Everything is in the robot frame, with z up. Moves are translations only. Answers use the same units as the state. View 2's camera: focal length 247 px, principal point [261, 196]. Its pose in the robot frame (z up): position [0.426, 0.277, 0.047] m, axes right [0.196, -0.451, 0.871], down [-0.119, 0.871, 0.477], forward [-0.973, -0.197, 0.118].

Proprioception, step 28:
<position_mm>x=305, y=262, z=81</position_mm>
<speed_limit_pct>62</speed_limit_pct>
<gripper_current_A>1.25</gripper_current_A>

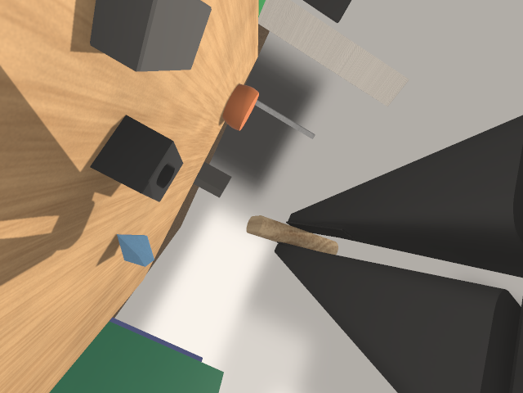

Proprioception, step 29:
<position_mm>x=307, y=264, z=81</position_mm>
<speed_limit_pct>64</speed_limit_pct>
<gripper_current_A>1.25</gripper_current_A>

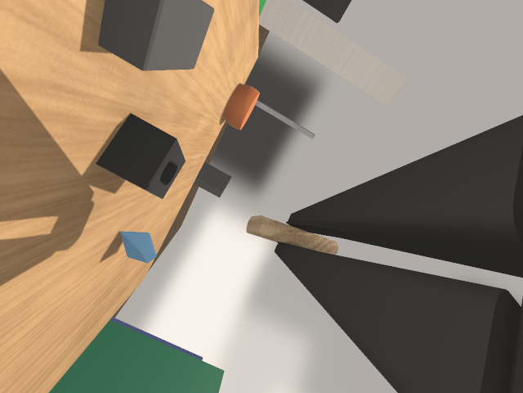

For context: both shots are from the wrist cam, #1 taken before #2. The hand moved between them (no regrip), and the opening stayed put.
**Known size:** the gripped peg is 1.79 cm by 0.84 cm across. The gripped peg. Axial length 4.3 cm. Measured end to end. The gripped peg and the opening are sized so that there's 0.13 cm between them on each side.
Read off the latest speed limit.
64%
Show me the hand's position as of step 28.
x=305, y=262, z=81
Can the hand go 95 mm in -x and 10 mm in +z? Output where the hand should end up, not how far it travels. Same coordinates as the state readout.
x=212, y=264, z=91
